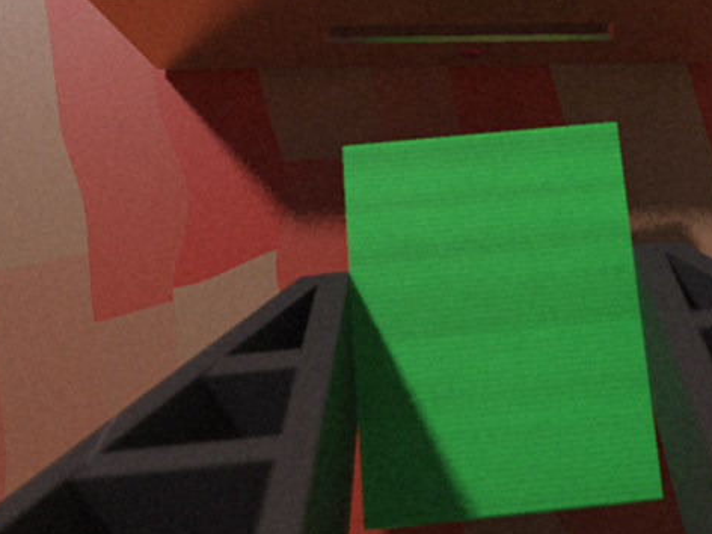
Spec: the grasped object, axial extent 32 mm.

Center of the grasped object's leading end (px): (480, 137)
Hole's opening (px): (466, 32)
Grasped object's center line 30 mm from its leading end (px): (511, 489)
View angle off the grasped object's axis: 73.2°
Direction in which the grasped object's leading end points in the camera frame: [-0.10, -0.95, 0.29]
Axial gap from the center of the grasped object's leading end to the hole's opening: 9.8 mm
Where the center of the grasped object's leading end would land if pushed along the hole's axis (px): (480, 31)
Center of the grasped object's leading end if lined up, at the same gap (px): (466, 137)
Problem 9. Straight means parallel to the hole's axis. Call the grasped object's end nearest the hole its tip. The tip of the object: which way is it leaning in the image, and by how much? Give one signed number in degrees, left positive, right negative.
5.1°
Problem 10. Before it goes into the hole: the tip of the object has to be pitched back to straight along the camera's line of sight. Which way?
Toward the lens
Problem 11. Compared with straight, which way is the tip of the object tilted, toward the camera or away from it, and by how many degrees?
Away from the camera, 1.8°
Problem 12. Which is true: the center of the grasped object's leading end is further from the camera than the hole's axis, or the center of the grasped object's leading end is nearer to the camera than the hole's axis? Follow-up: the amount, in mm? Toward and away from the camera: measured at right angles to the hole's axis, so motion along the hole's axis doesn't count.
Nearer, 0.3 mm
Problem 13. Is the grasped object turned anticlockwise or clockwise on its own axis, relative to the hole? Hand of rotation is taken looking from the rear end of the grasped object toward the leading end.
Clockwise
